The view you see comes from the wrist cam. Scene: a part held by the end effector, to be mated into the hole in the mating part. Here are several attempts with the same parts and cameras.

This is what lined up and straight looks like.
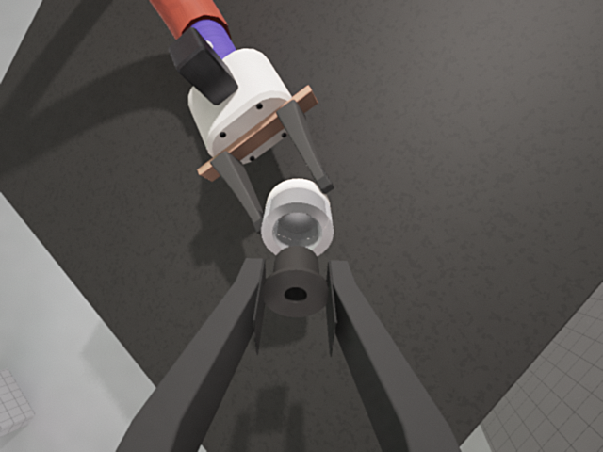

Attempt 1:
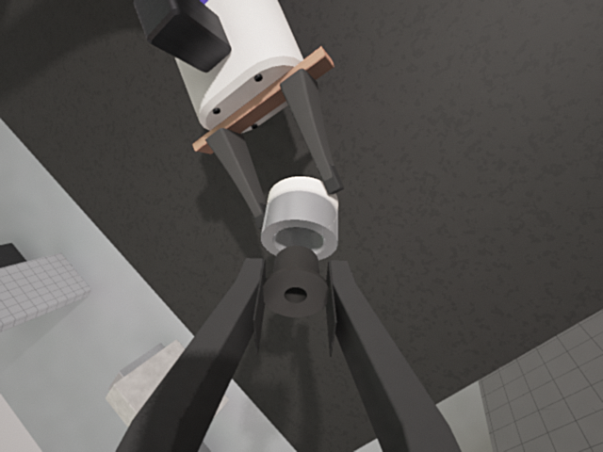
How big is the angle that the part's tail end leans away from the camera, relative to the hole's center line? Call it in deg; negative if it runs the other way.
-20
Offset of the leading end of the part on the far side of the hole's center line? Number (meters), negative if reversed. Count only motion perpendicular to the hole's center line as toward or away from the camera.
-0.0028
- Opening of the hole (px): [299, 242]

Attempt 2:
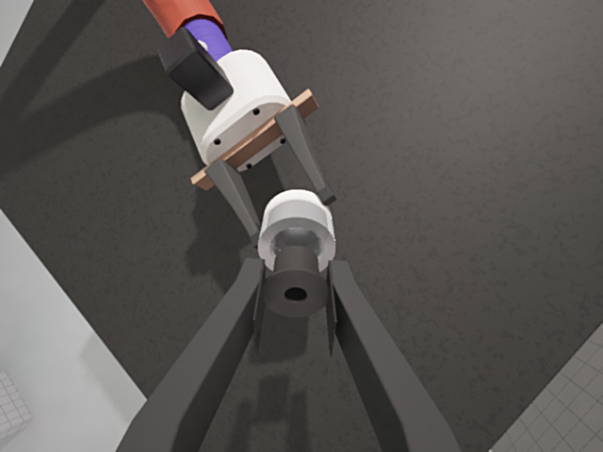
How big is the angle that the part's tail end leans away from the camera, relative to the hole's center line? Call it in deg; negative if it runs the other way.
0
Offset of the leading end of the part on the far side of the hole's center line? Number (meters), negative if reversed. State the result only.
0.0000
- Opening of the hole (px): [296, 249]

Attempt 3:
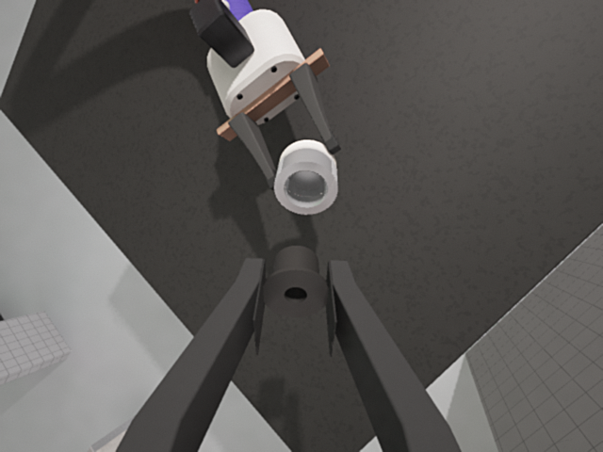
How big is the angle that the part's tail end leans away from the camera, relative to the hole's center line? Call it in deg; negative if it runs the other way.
-7
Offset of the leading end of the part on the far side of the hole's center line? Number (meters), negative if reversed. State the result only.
0.0034
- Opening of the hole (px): [305, 189]

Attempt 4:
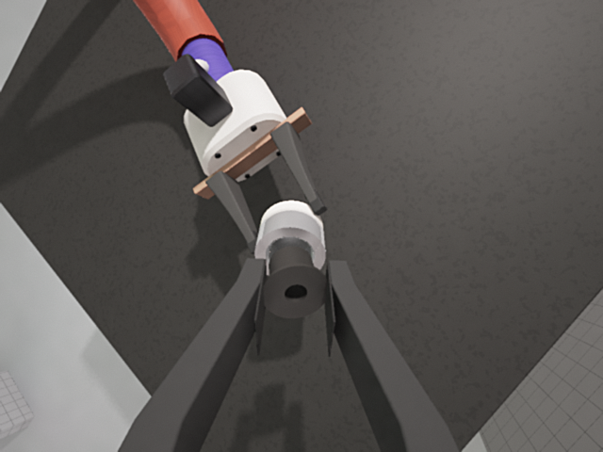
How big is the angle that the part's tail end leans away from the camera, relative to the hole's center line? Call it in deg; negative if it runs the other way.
-6
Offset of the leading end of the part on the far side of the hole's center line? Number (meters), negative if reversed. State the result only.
-0.0129
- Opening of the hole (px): [290, 256]

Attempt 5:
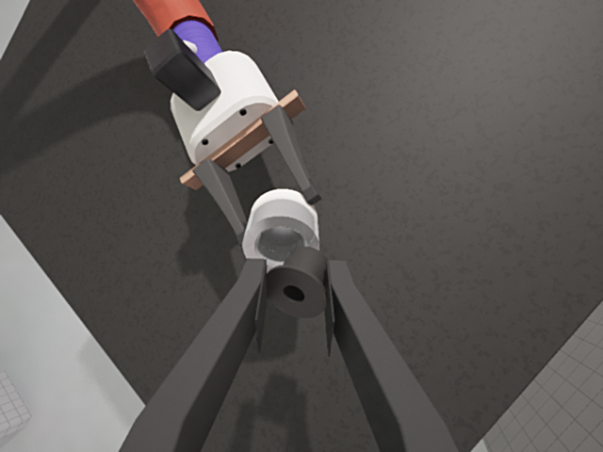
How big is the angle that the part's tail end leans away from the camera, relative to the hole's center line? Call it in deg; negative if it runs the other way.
0
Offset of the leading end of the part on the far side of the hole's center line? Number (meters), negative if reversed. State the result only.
-0.0013
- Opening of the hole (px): [281, 248]

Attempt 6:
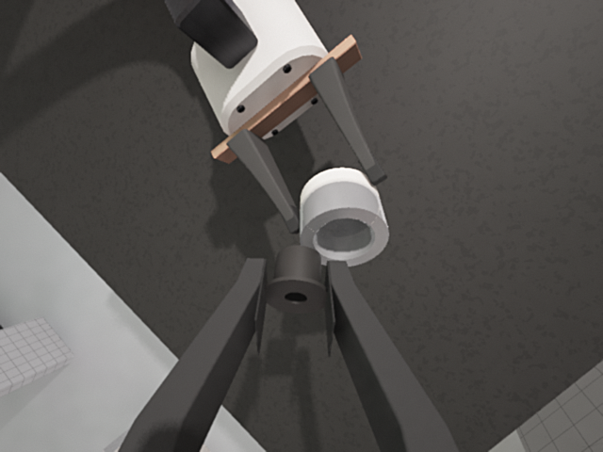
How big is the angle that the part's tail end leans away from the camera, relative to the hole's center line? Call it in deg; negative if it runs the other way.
2
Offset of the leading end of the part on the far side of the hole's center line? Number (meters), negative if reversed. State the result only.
0.0122
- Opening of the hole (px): [344, 240]
